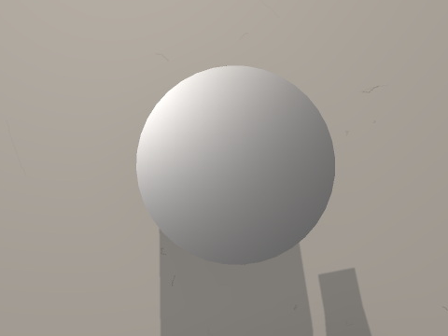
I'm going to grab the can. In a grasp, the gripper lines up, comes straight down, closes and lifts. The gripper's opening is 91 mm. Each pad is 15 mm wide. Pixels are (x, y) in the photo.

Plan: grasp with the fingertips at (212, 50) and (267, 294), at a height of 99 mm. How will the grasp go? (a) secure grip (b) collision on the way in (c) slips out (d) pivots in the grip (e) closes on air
a
